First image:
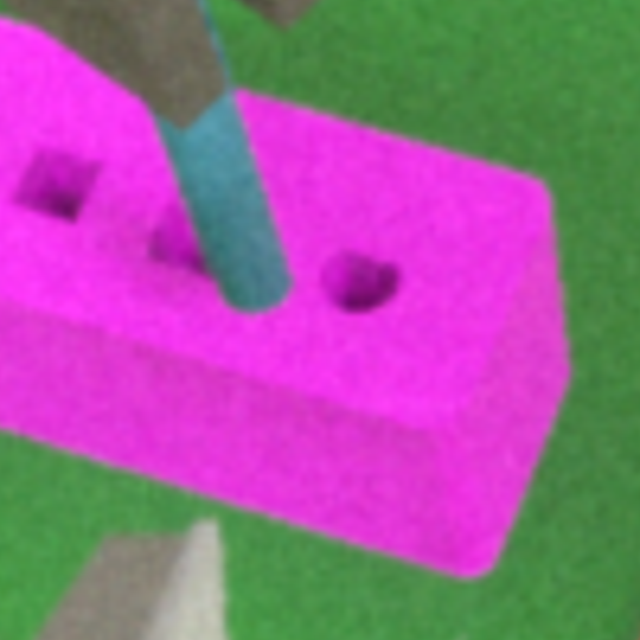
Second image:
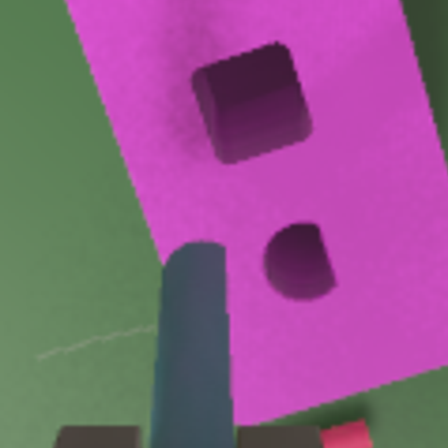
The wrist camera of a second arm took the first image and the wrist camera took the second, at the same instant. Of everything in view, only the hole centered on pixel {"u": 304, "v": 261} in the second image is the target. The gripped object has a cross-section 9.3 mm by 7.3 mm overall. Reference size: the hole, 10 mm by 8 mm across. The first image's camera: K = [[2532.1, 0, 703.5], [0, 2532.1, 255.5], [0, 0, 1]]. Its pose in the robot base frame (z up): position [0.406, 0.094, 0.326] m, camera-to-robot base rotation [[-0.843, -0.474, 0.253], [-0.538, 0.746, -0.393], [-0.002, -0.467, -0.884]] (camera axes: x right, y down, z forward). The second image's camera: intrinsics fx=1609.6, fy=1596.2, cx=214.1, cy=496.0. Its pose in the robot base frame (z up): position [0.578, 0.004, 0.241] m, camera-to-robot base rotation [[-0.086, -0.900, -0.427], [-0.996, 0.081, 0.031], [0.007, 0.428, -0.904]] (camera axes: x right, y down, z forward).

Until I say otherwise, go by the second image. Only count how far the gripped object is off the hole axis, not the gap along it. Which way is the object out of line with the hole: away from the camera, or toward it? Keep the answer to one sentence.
It is out of line toward the camera.
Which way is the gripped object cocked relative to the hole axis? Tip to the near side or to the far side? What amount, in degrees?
0°
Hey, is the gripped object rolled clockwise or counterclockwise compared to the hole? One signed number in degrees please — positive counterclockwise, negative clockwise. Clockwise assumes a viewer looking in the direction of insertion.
-19
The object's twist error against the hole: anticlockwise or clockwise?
The twist error is clockwise.
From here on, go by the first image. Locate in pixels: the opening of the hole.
(359, 276)
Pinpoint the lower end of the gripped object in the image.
(255, 279)
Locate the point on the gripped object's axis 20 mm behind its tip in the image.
(226, 195)
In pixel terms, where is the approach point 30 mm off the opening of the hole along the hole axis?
(327, 153)
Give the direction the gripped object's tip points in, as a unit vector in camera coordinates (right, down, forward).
[0.00, 0.47, 0.88]
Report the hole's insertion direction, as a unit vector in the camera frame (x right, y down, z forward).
[0.00, 0.47, 0.88]
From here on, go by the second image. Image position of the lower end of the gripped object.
(202, 279)
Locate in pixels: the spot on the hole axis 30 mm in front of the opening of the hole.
(320, 344)
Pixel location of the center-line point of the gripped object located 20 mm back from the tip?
(202, 337)
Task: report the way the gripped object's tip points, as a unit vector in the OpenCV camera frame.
[-0.01, -0.43, 0.90]
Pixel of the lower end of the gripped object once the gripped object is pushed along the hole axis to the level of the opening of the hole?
(202, 241)
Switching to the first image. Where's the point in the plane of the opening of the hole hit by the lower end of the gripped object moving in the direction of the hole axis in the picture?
(275, 337)
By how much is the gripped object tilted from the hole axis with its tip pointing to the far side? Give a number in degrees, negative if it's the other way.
0
